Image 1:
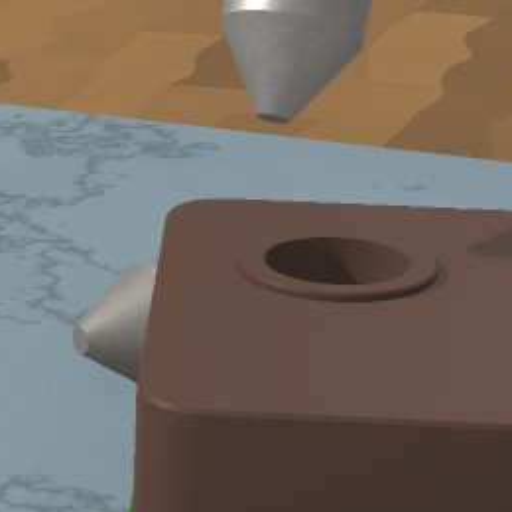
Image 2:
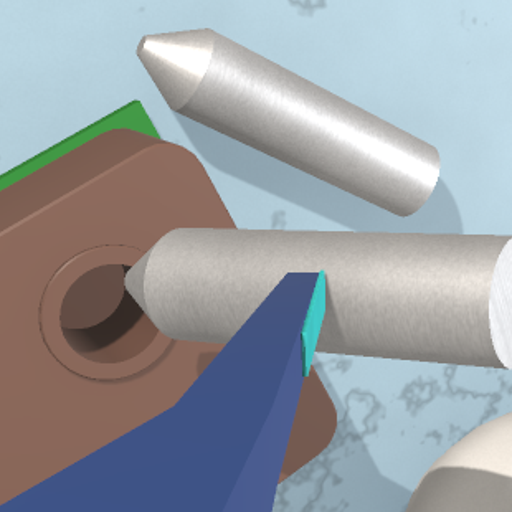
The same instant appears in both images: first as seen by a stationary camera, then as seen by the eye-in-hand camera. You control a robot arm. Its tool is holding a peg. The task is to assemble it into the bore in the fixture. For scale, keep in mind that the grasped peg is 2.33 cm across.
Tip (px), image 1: (273, 118)
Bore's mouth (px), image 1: (337, 260)
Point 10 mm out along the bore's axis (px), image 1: (341, 200)
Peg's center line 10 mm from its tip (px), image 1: (286, 58)
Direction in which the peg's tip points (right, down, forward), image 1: [-0.21, 0.97, -0.07]
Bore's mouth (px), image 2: (112, 314)
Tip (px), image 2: (133, 281)
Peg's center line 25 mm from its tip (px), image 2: (225, 286)
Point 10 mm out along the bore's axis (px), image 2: (124, 324)
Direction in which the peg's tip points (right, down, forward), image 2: [-0.88, -0.05, 0.48]
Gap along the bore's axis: 21.5 mm
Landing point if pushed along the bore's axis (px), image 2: (107, 261)
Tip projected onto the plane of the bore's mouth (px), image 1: (266, 246)
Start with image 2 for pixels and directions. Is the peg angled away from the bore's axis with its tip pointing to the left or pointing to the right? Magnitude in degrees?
31° left
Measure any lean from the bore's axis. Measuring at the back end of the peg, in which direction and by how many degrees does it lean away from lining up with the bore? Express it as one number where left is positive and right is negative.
-31°
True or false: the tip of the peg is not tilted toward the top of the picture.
True
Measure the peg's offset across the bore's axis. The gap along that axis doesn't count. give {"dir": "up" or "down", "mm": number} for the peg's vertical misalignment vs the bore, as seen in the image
{"dir": "up", "mm": 12.7}
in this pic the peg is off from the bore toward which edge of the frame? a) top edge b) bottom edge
a
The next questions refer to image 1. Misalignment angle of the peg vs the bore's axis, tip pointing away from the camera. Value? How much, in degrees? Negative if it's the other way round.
-30
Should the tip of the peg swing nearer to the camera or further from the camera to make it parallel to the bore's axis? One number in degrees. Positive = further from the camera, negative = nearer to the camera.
30
